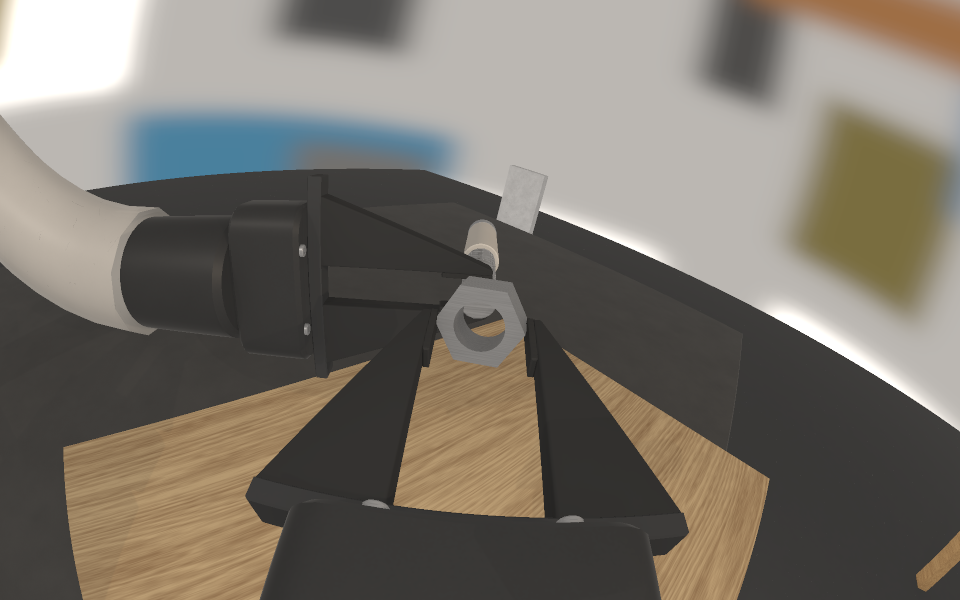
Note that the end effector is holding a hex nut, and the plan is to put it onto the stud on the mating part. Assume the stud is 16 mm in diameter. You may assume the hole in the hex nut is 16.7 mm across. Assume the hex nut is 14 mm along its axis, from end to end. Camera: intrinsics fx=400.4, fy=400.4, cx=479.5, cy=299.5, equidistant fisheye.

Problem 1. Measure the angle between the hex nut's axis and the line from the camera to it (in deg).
21°
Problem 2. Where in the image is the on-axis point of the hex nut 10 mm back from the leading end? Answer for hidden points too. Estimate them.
(481, 323)
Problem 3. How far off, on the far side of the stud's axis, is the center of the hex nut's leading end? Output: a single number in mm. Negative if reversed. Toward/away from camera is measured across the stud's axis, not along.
-3.6
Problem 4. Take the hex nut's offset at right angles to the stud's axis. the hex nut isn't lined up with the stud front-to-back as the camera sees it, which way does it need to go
back, away from the camera
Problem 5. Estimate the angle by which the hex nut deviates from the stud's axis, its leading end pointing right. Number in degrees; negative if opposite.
10
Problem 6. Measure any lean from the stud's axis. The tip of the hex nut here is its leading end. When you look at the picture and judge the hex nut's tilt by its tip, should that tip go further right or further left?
The tip should go further left.
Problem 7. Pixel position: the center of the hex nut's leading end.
(486, 314)
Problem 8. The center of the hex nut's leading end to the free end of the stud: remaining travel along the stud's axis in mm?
21.3 mm
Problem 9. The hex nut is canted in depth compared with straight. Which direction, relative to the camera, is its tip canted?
Away from the camera
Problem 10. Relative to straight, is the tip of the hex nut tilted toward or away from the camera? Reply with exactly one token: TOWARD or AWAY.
AWAY
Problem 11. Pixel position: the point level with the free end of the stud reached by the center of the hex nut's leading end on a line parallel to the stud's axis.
(486, 293)
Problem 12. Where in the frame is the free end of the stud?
(478, 301)
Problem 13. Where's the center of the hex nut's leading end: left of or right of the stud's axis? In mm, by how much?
Right, 3.4 mm
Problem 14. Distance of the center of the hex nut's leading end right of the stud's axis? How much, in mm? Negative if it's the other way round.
3.4
